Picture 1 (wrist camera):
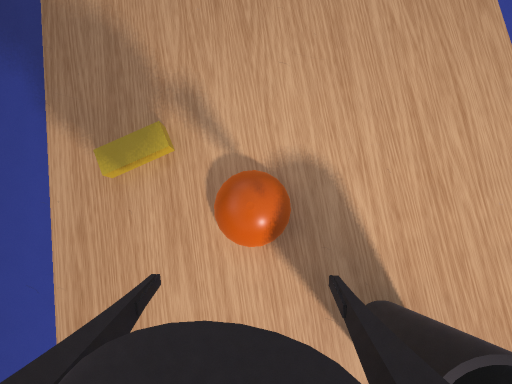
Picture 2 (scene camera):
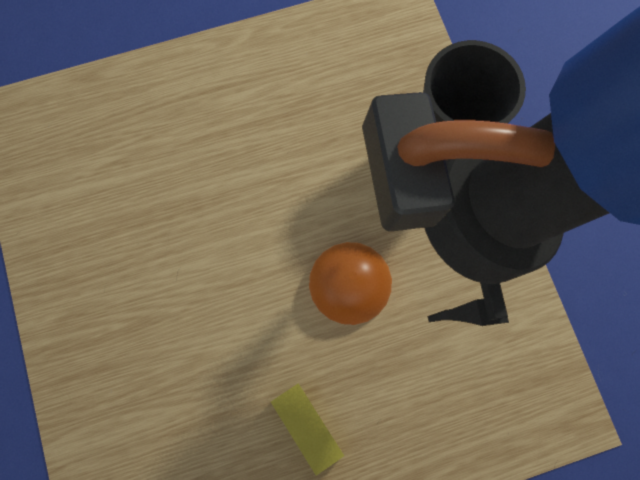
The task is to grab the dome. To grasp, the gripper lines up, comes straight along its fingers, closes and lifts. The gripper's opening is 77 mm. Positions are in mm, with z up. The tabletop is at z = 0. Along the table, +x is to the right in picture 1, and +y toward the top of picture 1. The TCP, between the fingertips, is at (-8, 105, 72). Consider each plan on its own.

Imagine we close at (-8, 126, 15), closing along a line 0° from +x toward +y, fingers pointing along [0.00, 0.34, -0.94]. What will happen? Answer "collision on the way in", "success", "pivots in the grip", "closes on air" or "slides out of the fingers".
slides out of the fingers

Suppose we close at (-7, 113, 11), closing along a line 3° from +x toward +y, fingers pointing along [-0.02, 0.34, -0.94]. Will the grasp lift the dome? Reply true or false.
false

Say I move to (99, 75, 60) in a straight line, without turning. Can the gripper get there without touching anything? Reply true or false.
false
